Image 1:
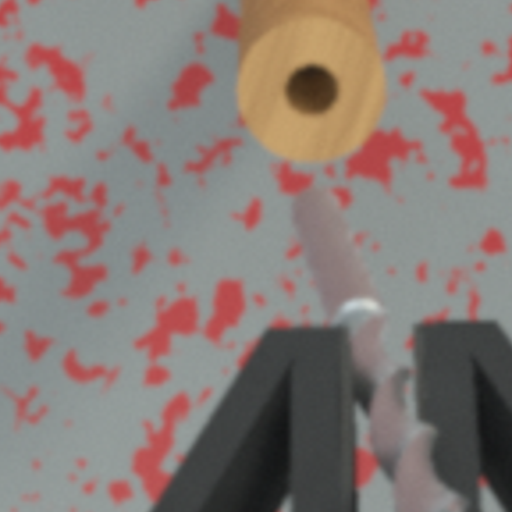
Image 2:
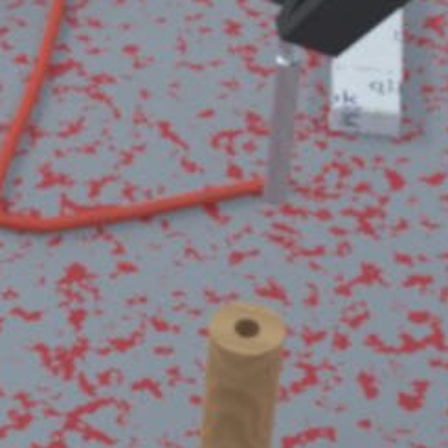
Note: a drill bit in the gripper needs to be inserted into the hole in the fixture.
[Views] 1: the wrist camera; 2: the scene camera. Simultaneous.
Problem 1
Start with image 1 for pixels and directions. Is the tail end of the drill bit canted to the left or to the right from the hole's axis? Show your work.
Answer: Leading end at (314, 209)
50 mm back along its center line: (419, 477)
If it were straight, that would be at (336, 473)
The difference has a component of 83.3 px to the right
At about 18.3 px/mm, that's 83.3 / 18.3 = 4.6 mm
Its tail end leans asin(4.6 / 50) = 5° that way, so its leading end points to the left
Answer: Right
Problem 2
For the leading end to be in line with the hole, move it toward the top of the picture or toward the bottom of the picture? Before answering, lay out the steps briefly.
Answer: Leading end at (314, 209), hole at (311, 90)
Gap along the axis ≈ 28.3 mm
Pushed straight in, it lands at (306, 115)
Its miss has a component of 24.4 px toward the bottom of the picture
Scale that way ≈ 11.26 px/mm
Offset = 24.4 / 11.26 = 2.2 mm
Answer: Up
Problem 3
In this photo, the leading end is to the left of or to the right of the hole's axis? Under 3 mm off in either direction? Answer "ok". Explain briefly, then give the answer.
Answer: Leading end at (314, 209), hole at (311, 90)
Gap along the axis ≈ 28.3 mm
Pushed straight in, it lands at (306, 115)
Its miss has a component of 5.0 px to the left
Scale that way ≈ 11.61 px/mm
Offset = 5.0 / 11.61 = 0.4 mm
Answer: ok
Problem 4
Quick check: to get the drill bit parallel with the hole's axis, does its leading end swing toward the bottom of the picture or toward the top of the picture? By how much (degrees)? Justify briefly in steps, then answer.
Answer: Leading end at (314, 209)
50 mm back along its center line: (419, 477)
If it were straight, that would be at (336, 473)
The difference has a component of 4.7 px toward the bottom of the picture
At about 17.17 px/mm, that's 4.7 / 17.17 = 0.3 mm
Its tail end leans asin(0.3 / 50) = 0° that way
Answer: 0°
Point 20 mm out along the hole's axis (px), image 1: (317, 152)
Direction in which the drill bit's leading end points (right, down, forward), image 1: [-0.08, -0.21, 0.97]
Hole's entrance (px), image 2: (247, 327)
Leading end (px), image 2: (275, 200)
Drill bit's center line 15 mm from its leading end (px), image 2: (283, 120)
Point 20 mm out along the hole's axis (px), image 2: (256, 238)
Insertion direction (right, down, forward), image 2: [0.00, 0.73, 0.68]
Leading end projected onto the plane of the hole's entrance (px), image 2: (260, 329)
